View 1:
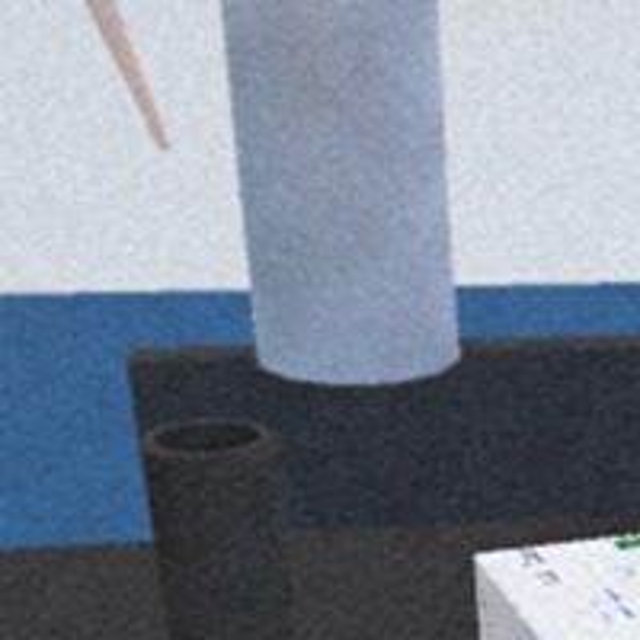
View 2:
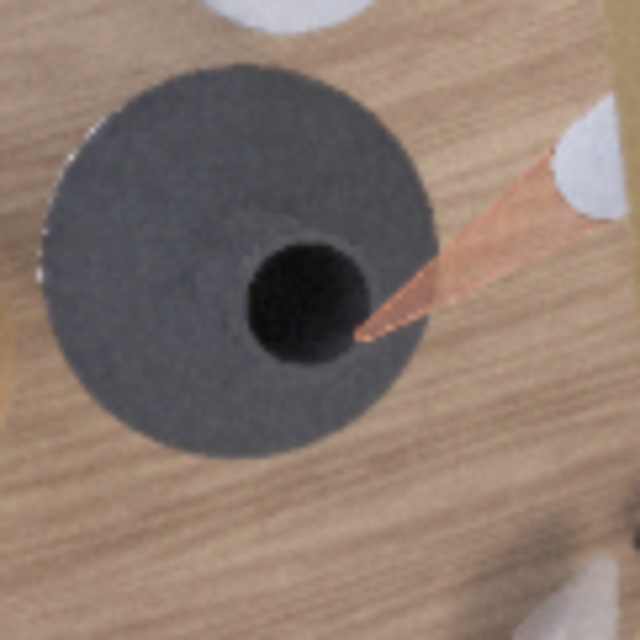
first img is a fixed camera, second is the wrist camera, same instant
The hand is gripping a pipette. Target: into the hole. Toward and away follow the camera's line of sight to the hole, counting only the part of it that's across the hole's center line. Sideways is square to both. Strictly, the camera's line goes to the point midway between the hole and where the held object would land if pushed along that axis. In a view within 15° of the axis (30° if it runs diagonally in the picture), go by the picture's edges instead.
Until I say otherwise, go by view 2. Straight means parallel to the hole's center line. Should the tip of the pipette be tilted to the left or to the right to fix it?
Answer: The tip should be tilted to the right.

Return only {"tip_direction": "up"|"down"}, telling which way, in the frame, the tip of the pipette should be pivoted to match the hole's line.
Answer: {"tip_direction": "up"}
